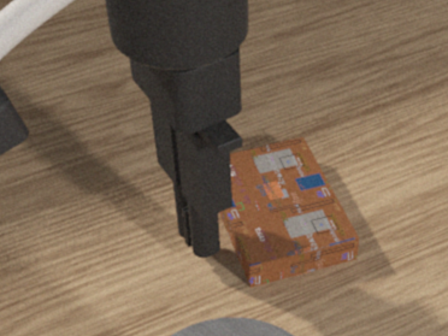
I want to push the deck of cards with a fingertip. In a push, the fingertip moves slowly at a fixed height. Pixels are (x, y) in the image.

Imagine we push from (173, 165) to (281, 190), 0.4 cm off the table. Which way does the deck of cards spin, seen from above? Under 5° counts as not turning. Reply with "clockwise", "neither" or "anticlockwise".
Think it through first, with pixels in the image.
In the image, it goes mostly right.
The center of mass is at (278, 208). Projected to the push's height, it's at (278, 213).
The push's line passes above the center of mass.
Pushing right, above the center of mass, turns it clockwise.
Answer: clockwise
